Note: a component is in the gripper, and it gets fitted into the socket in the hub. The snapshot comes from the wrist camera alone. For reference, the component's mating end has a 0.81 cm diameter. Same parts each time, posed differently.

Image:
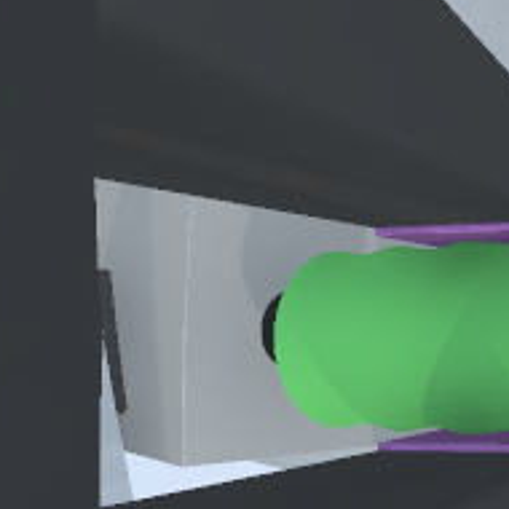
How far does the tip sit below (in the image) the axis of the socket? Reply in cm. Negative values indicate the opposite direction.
0.12

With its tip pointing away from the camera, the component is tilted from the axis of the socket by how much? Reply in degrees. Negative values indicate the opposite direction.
1
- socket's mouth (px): (289, 328)
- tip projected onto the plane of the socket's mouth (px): (292, 339)

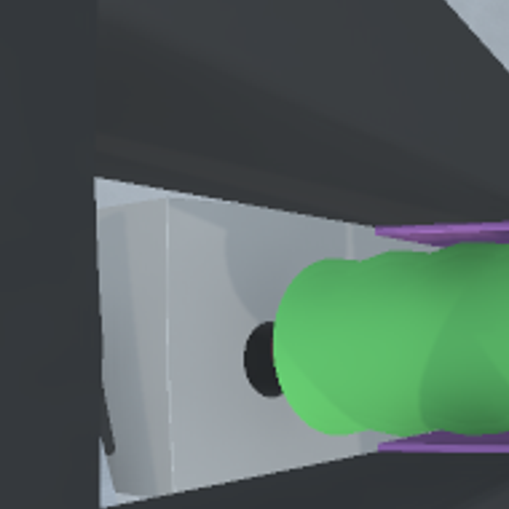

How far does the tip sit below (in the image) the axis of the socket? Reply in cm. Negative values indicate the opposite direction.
-0.11

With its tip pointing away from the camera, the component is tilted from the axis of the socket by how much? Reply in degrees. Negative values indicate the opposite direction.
0
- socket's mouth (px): (272, 359)
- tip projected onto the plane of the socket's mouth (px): (277, 349)

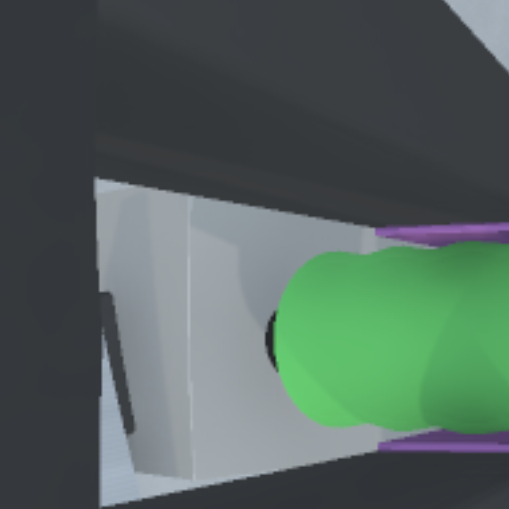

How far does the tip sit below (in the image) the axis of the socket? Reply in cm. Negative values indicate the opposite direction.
0.00

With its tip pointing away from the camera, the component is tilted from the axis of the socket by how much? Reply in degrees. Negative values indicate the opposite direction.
0
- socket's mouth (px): (294, 340)
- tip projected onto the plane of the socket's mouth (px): (294, 340)
